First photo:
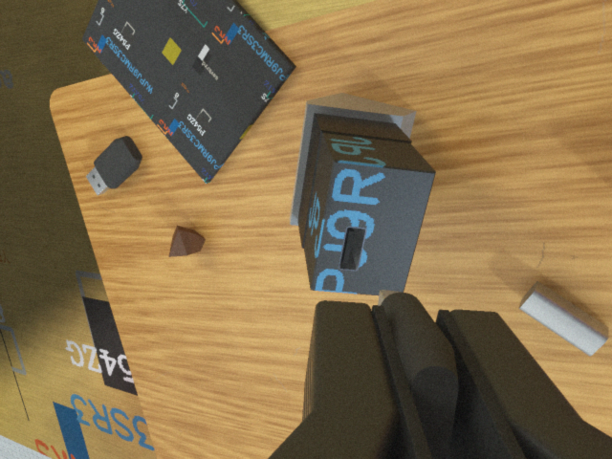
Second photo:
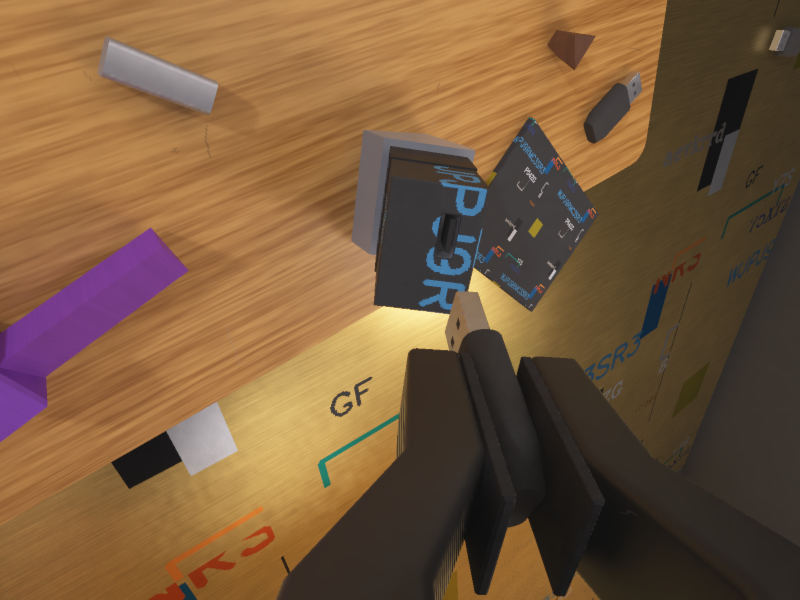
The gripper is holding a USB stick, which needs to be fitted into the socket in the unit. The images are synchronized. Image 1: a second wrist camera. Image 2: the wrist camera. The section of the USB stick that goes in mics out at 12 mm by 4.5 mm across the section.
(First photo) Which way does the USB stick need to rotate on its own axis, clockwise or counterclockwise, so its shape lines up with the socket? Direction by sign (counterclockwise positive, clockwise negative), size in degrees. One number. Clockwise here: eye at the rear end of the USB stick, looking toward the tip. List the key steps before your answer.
Across its tip, its midline runs from (375, 318) to (398, 320)
Matched to the socket, that would run from (376, 318) to (398, 321)
So it's rolled about 2° counterclockwise
Answer: -2
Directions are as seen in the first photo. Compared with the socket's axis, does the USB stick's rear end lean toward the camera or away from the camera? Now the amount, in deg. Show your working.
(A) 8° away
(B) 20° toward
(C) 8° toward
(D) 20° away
If it were straight, the USB stick would be seen about 39° from end-on
It's seen about 19° from end-on
Its rear end leans 39 - 19 = 20° toward the camera, so its tip points away from the camera
Answer: B
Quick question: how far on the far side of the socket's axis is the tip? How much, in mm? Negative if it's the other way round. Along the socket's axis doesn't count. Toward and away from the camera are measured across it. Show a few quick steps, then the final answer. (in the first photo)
The first photo: tip at (387, 319), socket at (352, 249)
The second photo: tip at (460, 312), socket at (447, 236)
Let g be the gap along the axis, d the offset away from the first photo's camera, and s the offset to the right in the first photo
s ≈ 2.2 mm
In the first photo it looks 15.4 mm out along the axis: 0.5 g + 0.87 d - 0.01 s = 15.4
In the second photo it looks 15.4 mm out along the axis: 0.35 g - 0.94 d = 15.4
Solving: g = 36.0 mm, d = -3.0 mm
Answer: -3.0
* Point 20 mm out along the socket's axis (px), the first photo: (366, 290)
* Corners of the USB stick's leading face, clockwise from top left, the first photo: (379, 289), (402, 291), (394, 349), (372, 347)
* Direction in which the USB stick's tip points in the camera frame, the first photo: [0.02, -0.14, 0.99]
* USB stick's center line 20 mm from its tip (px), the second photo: (484, 395)
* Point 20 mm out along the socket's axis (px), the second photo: (456, 265)
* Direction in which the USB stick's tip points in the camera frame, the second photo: [-0.11, -0.68, 0.73]
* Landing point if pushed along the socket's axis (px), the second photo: (442, 249)
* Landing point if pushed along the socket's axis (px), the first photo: (356, 236)
